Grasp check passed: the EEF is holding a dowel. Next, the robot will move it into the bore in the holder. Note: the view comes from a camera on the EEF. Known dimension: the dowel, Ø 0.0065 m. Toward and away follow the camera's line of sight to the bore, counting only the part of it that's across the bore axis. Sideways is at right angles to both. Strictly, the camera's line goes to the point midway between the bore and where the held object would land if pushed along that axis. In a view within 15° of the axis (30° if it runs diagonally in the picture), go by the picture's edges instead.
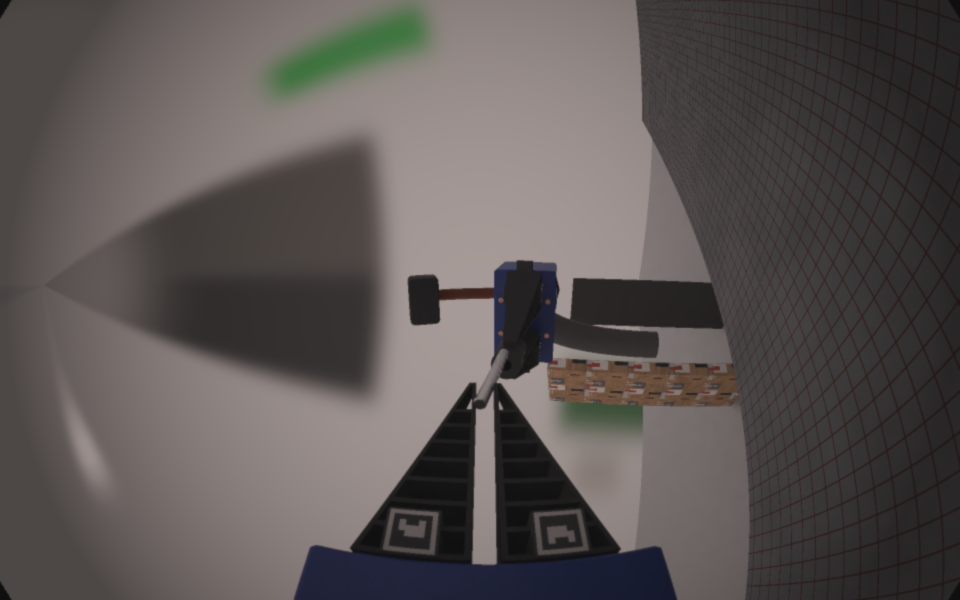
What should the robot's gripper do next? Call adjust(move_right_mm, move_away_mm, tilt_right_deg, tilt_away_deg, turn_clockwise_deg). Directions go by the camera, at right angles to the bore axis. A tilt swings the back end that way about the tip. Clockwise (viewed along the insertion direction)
adjust(4.3, 8.0, 0, 0, 0)
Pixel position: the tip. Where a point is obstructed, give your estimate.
[504, 353]
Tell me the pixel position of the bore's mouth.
[505, 365]
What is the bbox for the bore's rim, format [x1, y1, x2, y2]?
[500, 359, 511, 370]
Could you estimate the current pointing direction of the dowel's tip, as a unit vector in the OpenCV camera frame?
[0.22, -0.18, 0.96]
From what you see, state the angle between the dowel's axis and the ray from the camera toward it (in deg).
21°
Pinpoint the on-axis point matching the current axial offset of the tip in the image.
[505, 366]
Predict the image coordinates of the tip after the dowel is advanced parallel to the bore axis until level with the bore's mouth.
[504, 352]
